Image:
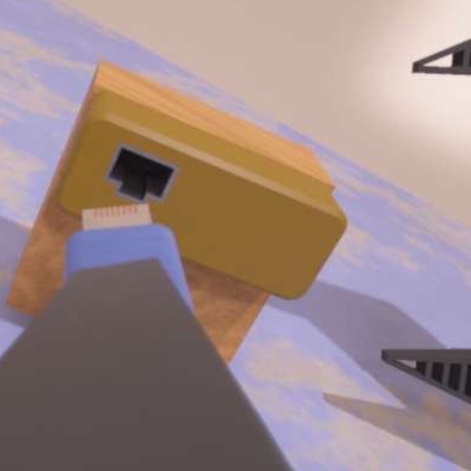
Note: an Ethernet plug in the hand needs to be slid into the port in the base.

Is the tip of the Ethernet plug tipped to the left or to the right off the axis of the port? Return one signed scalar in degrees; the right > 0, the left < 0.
-4.3

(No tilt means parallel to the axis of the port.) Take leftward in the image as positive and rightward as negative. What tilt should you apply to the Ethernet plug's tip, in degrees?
-4.3°

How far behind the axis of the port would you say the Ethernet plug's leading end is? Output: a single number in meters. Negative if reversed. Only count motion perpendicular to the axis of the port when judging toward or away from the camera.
-0.0009

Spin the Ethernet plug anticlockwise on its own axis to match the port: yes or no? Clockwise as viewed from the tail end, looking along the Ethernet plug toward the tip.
No

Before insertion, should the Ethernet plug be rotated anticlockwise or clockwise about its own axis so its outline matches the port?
Clockwise

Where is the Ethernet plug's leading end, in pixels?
(116, 223)

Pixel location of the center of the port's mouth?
(141, 172)

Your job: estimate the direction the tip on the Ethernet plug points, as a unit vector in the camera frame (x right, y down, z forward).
[-0.04, -0.47, 0.88]

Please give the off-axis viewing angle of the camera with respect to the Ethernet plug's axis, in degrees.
24.9

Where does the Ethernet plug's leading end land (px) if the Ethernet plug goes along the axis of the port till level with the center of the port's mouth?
(120, 168)
